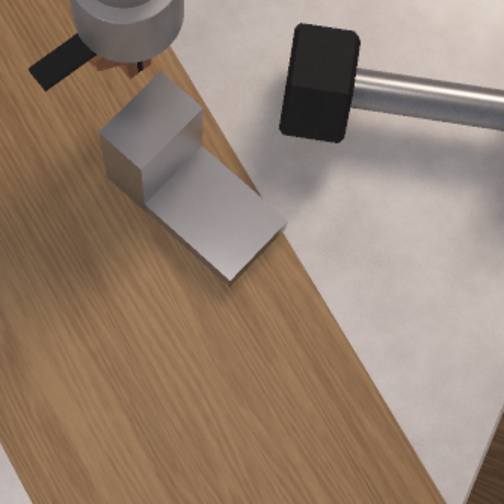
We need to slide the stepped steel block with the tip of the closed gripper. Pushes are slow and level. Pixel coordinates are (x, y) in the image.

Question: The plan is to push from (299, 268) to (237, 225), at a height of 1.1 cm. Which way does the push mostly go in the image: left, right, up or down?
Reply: left

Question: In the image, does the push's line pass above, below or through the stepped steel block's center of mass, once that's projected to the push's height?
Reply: Through it

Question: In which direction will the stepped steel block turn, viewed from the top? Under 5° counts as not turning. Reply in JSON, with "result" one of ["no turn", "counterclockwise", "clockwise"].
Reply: {"result": "no turn"}
